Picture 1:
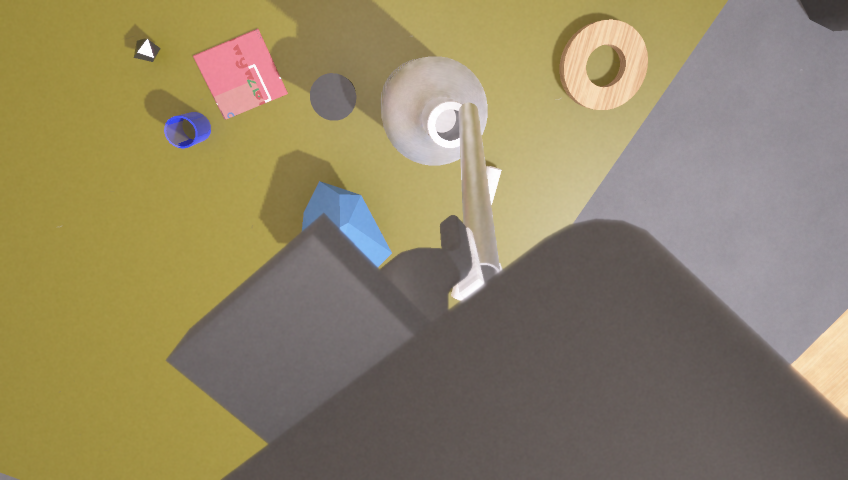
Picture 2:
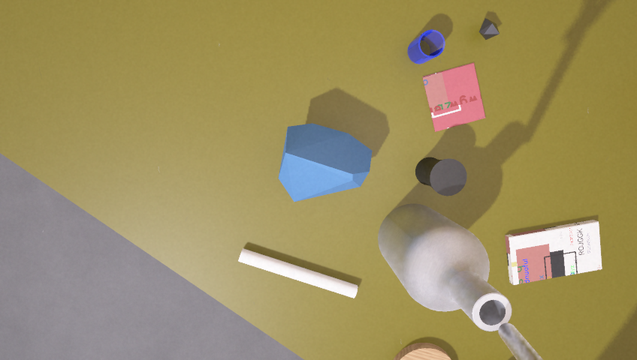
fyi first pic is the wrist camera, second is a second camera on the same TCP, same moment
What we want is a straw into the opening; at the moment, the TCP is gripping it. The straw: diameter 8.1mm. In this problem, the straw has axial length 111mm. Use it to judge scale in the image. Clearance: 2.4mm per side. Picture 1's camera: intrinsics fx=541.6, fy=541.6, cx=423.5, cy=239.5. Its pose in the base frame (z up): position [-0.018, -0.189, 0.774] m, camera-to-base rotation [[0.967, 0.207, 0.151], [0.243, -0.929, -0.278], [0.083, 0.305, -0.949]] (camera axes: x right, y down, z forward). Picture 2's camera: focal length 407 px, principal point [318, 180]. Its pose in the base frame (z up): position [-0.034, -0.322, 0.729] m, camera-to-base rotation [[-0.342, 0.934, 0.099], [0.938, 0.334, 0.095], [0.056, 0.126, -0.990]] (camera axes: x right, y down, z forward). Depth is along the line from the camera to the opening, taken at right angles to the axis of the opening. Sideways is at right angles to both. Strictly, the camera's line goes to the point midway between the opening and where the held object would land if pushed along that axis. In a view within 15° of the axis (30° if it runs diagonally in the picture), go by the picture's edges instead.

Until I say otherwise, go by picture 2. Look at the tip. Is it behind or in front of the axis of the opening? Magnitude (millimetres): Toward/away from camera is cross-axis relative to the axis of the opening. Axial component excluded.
behind, 8.2 mm
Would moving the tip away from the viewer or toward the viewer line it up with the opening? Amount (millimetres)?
toward, 8.2 mm
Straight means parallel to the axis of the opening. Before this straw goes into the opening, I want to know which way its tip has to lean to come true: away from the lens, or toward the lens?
Toward the lens
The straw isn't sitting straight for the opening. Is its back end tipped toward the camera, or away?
Toward
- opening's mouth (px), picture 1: [450, 125]
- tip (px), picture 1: [468, 112]
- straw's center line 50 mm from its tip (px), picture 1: [473, 165]
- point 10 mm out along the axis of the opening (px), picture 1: [454, 127]
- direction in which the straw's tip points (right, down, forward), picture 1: [0.04, -0.54, 0.84]
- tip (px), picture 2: [507, 331]
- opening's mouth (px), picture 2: [492, 312]
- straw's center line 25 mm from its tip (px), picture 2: [524, 352]
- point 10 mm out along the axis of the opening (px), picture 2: [503, 322]
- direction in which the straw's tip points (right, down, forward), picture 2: [0.19, 0.02, 0.98]
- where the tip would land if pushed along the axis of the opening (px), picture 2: [501, 325]
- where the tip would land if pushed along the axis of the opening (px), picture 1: [466, 111]
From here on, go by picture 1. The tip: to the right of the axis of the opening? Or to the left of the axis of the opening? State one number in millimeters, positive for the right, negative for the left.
6.3
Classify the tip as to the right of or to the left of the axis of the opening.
right
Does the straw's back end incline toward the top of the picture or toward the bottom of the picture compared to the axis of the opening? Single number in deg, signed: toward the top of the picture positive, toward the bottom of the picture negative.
-15
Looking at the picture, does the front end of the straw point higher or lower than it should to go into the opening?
higher
